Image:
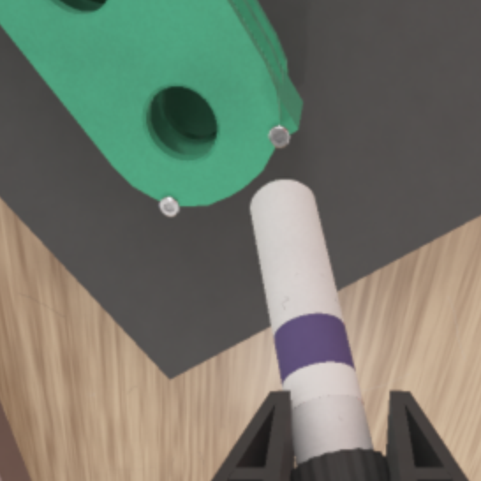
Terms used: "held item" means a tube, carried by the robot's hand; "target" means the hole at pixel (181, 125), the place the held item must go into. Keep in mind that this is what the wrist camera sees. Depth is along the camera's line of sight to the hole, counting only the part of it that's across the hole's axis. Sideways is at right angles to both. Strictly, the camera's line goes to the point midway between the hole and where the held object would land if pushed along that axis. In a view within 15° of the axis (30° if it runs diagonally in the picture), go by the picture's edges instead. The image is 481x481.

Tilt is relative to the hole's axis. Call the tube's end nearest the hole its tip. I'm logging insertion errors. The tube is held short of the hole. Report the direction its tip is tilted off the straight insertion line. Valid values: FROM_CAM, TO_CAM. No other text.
TO_CAM
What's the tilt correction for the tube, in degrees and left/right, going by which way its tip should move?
21° right
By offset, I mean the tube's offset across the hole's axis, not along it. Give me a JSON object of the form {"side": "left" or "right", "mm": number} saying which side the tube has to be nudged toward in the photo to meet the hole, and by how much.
{"side": "left", "mm": 25.3}
